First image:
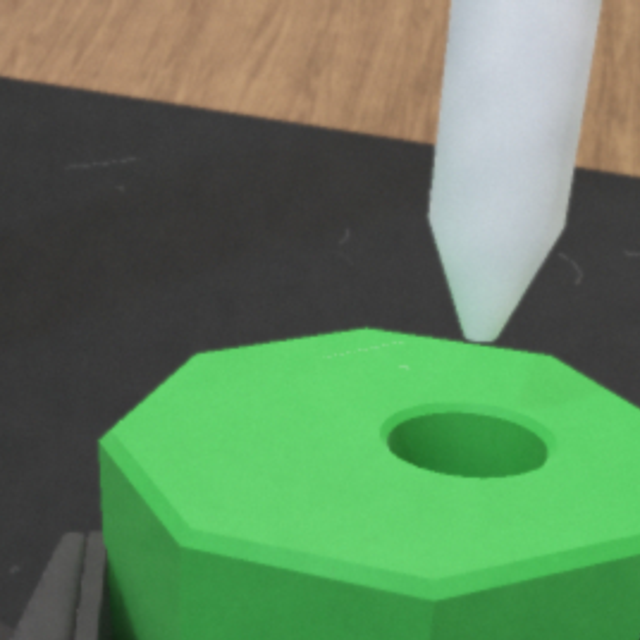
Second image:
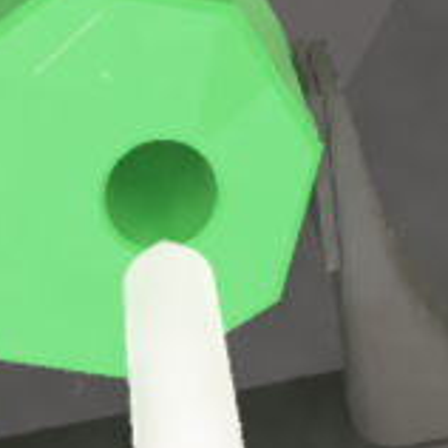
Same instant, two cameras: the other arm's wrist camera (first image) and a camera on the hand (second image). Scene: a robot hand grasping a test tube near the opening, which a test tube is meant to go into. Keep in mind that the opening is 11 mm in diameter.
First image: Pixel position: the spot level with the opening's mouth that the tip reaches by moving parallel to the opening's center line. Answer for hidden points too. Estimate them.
x=465, y=448
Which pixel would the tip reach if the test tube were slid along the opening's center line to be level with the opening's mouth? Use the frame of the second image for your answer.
x=159, y=215
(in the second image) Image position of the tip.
x=164, y=251
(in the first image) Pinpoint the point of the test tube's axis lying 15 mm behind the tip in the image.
x=514, y=83
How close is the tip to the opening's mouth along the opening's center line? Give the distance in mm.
7.9 mm
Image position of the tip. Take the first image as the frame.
x=480, y=336
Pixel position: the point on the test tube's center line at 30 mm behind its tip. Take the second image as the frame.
x=184, y=422
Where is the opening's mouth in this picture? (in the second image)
x=161, y=198
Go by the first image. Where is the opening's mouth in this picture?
x=467, y=437
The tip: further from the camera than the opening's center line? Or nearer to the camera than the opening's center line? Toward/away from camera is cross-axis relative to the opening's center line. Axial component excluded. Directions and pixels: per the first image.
Nearer
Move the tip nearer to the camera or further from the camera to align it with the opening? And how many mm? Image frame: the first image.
Further, 1.7 mm
